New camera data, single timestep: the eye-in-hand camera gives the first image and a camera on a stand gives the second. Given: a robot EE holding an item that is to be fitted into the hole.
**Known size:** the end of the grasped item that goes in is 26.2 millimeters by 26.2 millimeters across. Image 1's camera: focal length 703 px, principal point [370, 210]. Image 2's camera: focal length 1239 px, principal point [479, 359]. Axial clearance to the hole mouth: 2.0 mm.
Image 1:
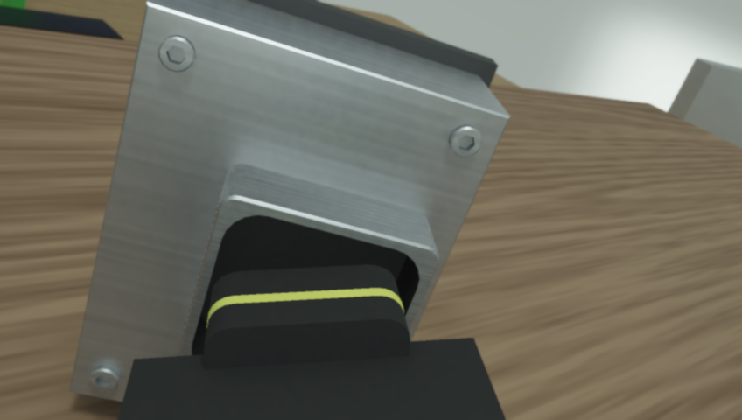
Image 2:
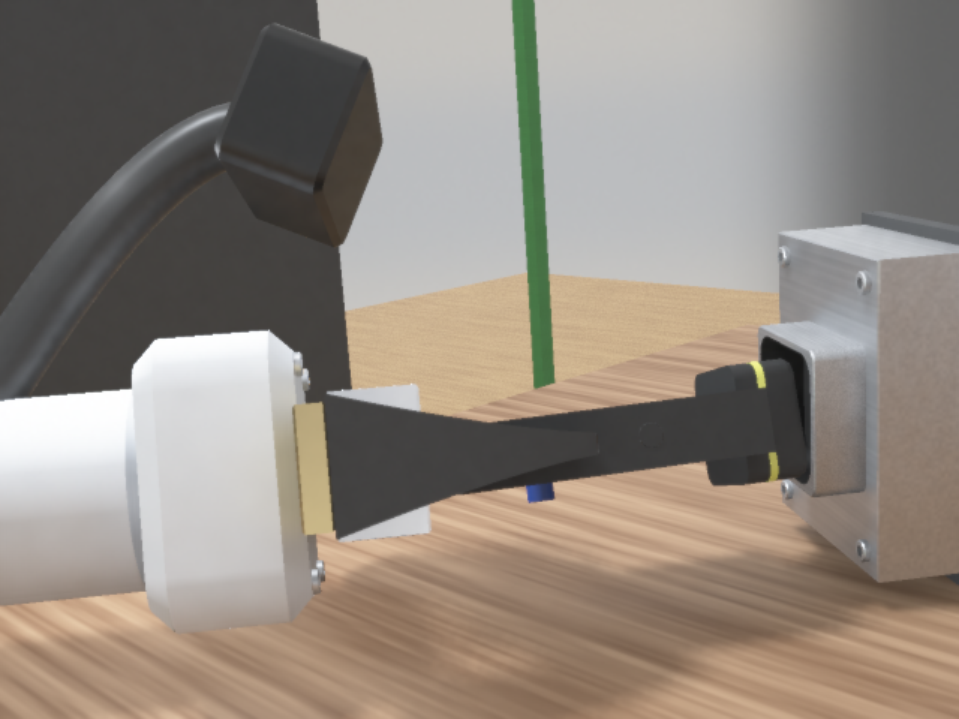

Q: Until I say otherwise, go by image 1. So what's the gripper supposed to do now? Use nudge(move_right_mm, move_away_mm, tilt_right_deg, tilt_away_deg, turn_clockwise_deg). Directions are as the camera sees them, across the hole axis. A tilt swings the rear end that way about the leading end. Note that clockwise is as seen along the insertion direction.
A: nudge(-0.4, -2.4, -2, -2, 18)

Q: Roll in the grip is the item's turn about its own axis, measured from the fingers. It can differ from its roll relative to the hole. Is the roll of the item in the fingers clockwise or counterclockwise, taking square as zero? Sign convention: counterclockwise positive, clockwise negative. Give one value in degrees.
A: 0

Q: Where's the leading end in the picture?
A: [306, 337]

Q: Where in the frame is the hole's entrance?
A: [304, 316]

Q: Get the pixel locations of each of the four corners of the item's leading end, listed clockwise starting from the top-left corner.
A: [215, 272], [390, 263], [386, 394], [229, 405]

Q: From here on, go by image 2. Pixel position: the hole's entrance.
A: [784, 408]

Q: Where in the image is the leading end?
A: [777, 419]

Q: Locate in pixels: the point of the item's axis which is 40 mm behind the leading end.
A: [608, 442]

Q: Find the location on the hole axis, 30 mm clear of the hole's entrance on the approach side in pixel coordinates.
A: [656, 421]

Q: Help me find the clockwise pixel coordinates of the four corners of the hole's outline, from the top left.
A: [759, 332], [809, 357], [811, 491], [761, 453]

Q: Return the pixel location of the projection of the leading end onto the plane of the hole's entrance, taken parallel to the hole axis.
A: [786, 419]

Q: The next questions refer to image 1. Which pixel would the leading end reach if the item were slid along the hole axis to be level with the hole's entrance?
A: [306, 329]
